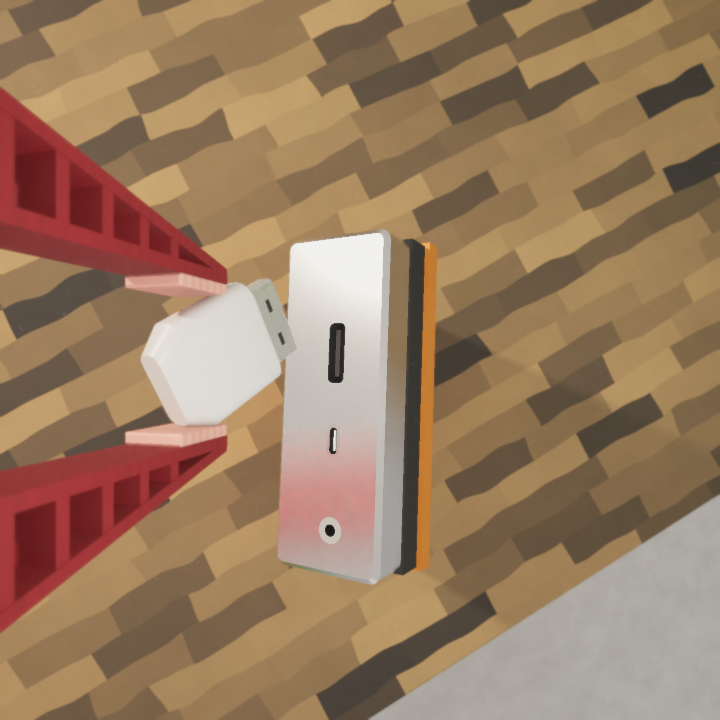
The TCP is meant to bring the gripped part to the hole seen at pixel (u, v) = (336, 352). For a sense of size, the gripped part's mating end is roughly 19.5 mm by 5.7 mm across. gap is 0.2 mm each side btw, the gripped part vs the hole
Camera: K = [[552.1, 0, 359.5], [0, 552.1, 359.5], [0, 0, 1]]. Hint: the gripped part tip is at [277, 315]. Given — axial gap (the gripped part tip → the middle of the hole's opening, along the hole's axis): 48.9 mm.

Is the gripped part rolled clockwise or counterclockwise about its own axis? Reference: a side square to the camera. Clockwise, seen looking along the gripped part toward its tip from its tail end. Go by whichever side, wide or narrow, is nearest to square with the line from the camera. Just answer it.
Clockwise
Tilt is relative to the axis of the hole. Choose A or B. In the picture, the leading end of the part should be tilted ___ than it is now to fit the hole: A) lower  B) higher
A
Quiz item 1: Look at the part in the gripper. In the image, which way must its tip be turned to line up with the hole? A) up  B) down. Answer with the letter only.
B
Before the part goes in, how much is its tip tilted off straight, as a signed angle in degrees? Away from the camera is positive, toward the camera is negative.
-3°
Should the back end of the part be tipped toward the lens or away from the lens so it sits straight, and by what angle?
Toward the lens, 3°
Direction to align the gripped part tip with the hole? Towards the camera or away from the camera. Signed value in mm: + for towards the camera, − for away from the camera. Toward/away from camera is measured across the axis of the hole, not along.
-12.7
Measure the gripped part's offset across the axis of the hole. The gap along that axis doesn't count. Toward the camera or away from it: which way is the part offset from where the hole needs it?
Toward
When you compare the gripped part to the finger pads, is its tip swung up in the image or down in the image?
Up
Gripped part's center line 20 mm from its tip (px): [218, 355]
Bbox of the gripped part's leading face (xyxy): [255, 277, 299, 350]
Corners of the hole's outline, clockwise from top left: [329, 323], [345, 322], [343, 383], [327, 382]
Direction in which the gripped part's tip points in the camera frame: [0.55, -0.49, 0.68]
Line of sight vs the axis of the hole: 33 deg
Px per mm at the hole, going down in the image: 3.0
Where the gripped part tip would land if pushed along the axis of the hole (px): [373, 336]
